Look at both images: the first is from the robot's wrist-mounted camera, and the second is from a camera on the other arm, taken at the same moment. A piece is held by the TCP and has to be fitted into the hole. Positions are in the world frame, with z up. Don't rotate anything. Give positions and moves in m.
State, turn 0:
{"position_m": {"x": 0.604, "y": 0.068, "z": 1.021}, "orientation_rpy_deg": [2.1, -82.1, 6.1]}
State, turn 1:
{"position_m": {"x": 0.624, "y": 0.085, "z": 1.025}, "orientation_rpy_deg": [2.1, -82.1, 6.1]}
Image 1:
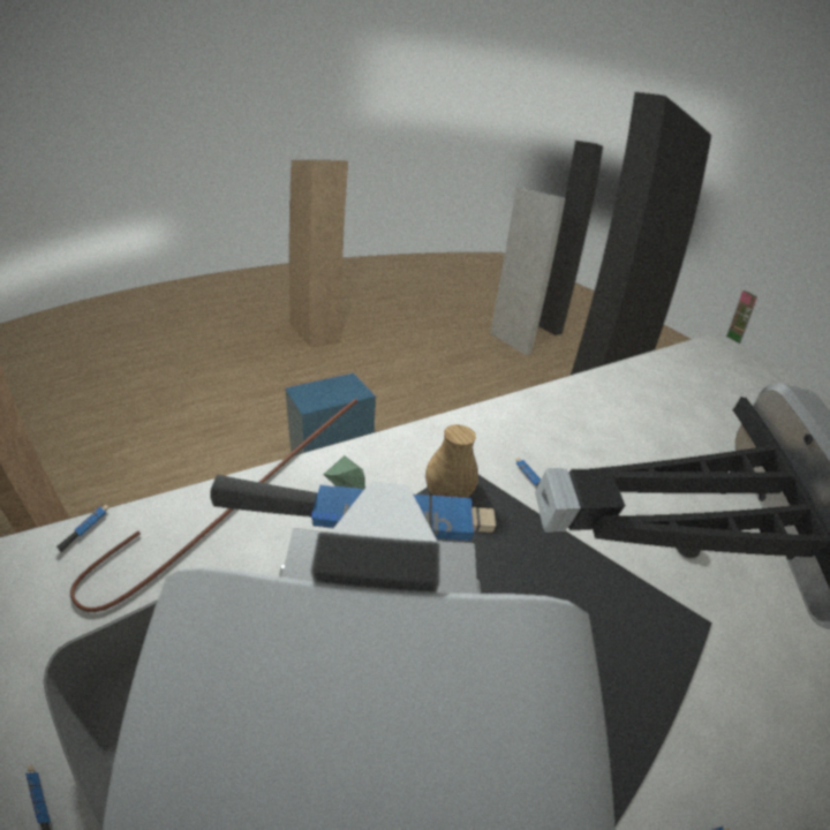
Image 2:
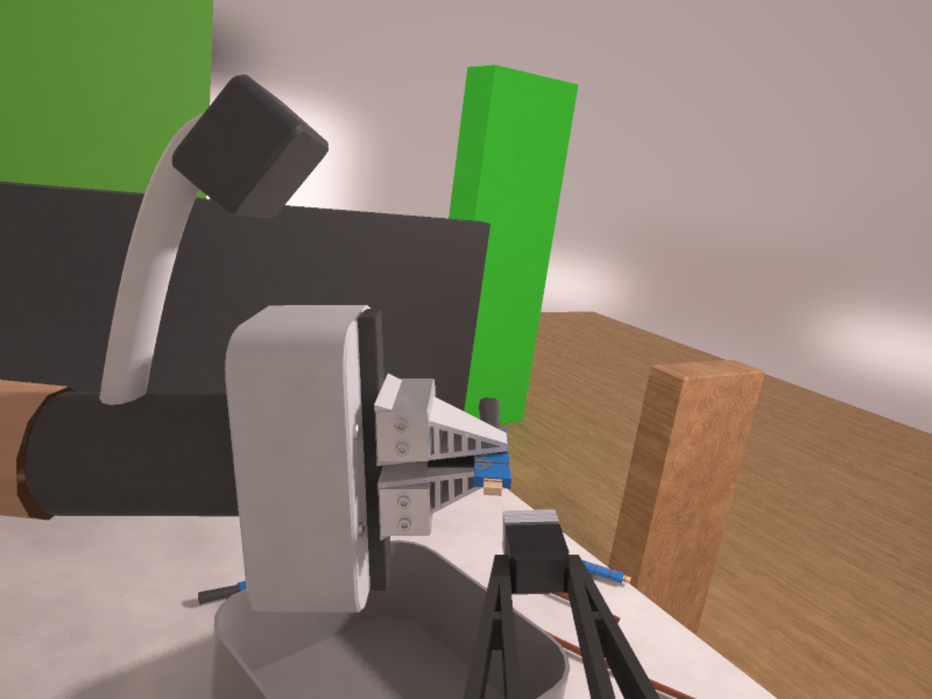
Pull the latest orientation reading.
[2.1, -82.1, 6.1]

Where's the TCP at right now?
{"x": 0.624, "y": 0.085, "z": 1.025}
